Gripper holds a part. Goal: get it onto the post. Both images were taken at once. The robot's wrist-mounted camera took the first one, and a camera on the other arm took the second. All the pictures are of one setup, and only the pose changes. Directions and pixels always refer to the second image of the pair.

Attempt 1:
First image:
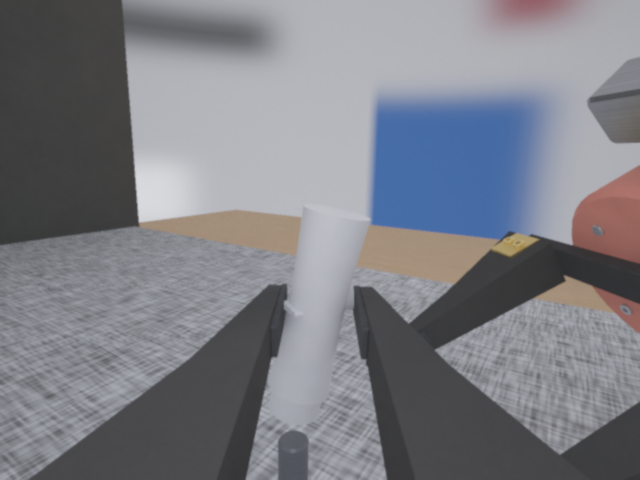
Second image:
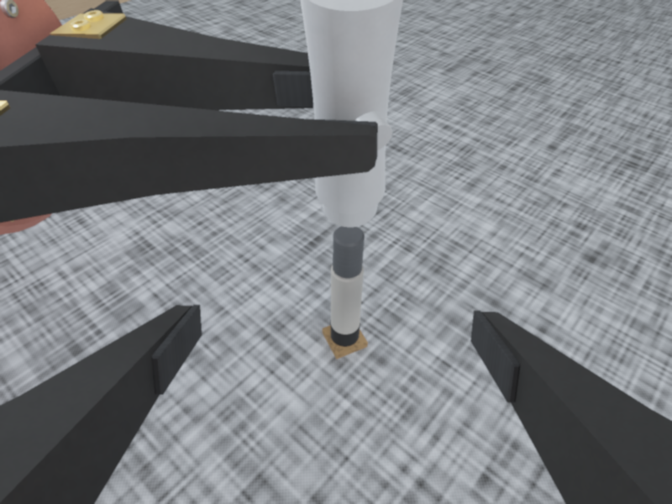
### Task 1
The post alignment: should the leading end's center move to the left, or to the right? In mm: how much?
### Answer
0.0 mm
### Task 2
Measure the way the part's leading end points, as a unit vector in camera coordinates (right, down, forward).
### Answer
[0.02, 0.56, 0.83]

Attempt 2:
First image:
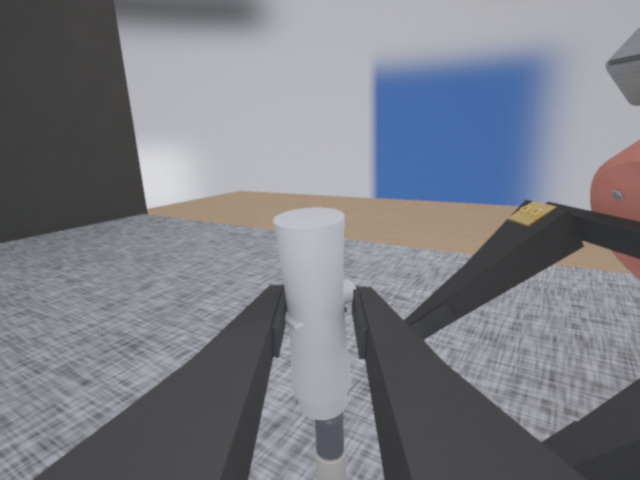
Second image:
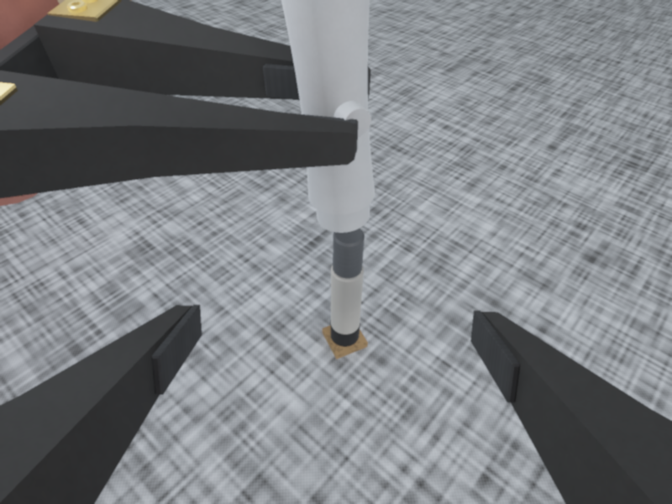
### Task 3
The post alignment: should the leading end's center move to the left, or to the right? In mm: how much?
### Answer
2.1 mm right
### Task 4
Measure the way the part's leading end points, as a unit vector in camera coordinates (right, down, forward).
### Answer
[0.07, 0.73, 0.68]

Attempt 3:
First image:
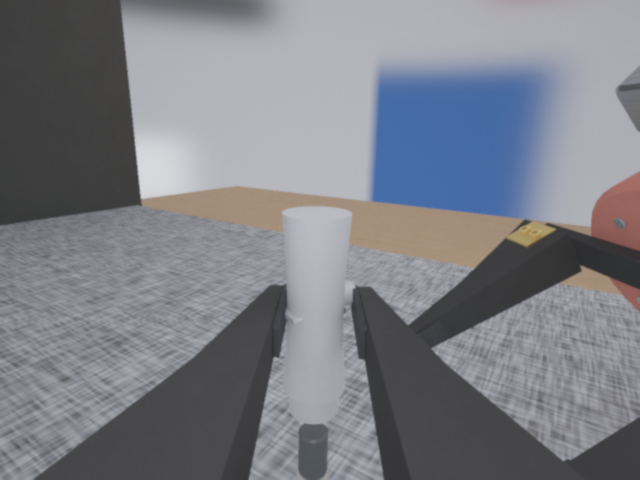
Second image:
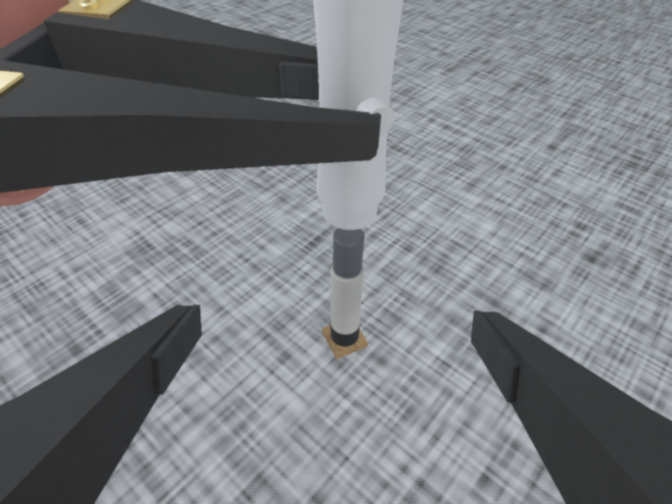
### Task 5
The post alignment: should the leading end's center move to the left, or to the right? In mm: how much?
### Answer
0.0 mm
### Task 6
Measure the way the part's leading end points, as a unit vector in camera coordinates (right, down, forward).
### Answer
[-0.01, 0.70, 0.71]
